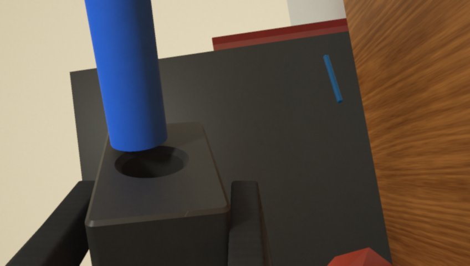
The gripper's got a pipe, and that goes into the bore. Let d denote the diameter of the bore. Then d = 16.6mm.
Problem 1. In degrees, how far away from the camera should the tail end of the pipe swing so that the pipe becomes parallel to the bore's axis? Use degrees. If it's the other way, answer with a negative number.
-1
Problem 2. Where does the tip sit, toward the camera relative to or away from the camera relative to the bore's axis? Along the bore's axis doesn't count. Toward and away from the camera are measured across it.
Away
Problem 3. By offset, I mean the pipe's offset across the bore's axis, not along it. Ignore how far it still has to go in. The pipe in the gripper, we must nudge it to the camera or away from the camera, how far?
To the camera, 10 mm.
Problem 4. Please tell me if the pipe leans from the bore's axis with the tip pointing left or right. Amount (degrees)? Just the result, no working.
3 degrees right
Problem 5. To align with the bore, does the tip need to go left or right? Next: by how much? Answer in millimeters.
3 mm right
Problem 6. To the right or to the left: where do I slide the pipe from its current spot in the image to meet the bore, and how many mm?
To the right, 3 mm
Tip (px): (139, 139)
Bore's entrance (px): (152, 160)
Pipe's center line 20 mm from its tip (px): (129, 71)
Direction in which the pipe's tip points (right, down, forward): [0.05, 0.92, 0.38]
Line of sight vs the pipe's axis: 68 degrees
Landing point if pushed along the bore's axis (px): (140, 146)
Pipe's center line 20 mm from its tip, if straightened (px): (133, 71)
